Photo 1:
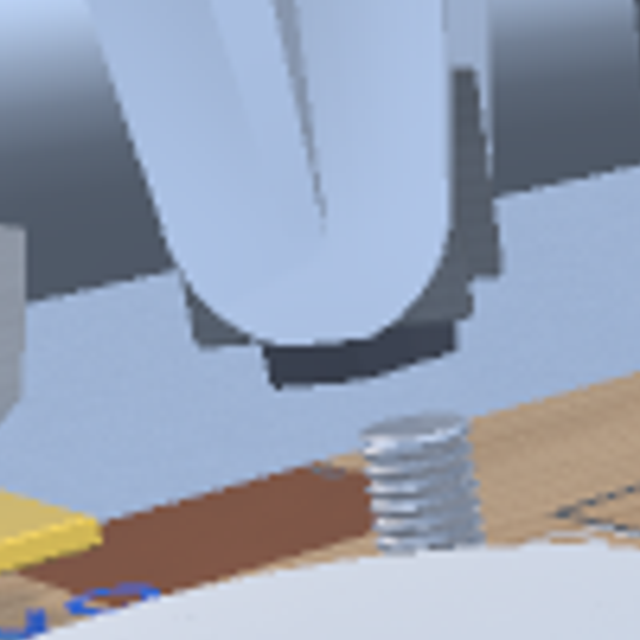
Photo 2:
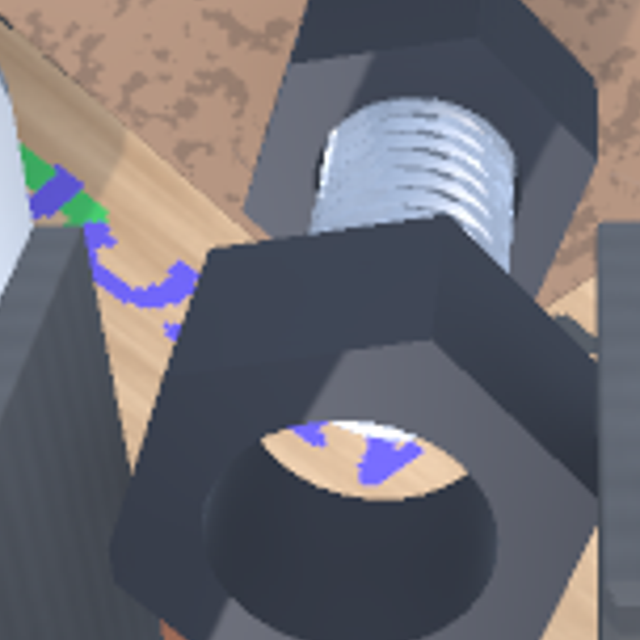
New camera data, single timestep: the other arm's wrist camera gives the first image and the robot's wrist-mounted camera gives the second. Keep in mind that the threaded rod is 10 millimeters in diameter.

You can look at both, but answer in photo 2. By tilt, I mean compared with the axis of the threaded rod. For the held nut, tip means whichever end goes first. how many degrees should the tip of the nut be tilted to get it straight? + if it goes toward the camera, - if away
+4°

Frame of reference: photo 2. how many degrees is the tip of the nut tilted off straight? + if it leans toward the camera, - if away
-4°

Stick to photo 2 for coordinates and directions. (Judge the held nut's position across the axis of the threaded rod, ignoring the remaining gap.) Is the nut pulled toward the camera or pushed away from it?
pulled

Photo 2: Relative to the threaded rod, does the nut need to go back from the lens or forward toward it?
Back from the lens, 3.0 mm.
